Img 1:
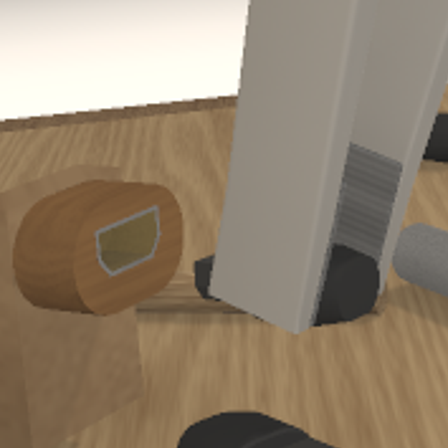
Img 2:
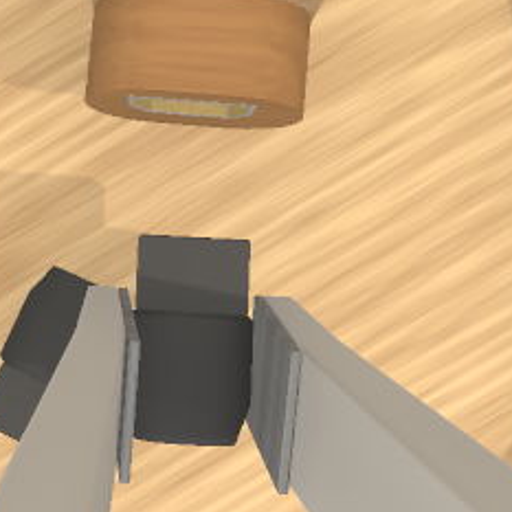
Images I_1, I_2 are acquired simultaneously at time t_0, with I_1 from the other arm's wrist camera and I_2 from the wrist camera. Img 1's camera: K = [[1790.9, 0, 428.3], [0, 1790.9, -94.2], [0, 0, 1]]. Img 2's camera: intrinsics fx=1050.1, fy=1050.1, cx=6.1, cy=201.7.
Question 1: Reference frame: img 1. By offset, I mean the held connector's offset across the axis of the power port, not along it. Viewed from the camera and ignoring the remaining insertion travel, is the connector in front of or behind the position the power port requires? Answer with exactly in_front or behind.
behind
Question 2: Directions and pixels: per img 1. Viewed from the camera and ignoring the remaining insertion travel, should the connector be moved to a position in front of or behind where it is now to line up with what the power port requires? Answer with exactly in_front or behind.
in_front
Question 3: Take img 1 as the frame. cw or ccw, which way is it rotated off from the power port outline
cw
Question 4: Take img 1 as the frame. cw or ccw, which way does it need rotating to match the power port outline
ccw
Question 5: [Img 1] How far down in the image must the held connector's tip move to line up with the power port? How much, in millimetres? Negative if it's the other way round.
-3.8
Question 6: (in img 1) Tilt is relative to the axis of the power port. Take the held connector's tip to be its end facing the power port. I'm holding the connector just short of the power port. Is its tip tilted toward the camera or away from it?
Toward the camera.
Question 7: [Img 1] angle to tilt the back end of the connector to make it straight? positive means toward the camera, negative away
+3°
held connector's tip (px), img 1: (218, 271)
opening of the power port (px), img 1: (129, 242)
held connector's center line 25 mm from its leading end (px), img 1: (337, 285)
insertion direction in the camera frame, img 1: [-0.86, 0.03, 0.51]
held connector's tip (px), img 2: (192, 238)
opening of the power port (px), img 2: (190, 108)
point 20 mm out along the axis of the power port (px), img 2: (178, 243)
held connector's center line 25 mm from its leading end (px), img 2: (185, 409)
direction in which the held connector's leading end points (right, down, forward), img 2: [0.06, -0.99, 0.09]
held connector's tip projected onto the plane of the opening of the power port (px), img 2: (202, 116)
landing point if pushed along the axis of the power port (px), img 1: (139, 264)
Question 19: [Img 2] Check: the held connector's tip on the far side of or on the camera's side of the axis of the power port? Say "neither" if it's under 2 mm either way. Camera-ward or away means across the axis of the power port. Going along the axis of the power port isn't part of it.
far side
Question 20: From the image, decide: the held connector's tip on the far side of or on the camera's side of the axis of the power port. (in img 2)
far side
